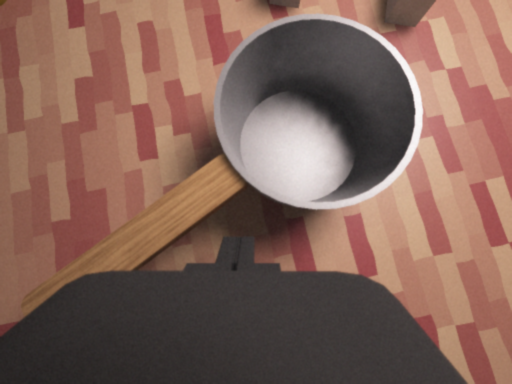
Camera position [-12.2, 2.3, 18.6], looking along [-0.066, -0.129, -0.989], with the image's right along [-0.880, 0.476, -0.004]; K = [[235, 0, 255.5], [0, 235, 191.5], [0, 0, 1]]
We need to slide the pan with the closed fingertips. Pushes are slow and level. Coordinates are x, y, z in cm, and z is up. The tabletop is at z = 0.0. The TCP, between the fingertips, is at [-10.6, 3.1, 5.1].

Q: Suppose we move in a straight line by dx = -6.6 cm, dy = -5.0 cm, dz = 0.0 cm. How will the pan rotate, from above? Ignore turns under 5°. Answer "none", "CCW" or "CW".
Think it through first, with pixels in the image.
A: The push goes from [239, 252] to [297, 125].
In the image, it goes mostly up.
The center of mass is at [293, 140]. Projected to the push's height, it's at [299, 126].
The push's line passes through the center of mass.
Pushing up, through the center of mass, slides it with almost no turn.
Answer: none

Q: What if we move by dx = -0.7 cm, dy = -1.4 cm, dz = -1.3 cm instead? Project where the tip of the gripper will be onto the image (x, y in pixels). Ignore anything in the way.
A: [240, 225]

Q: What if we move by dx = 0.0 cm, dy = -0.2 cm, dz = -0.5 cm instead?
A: [237, 248]
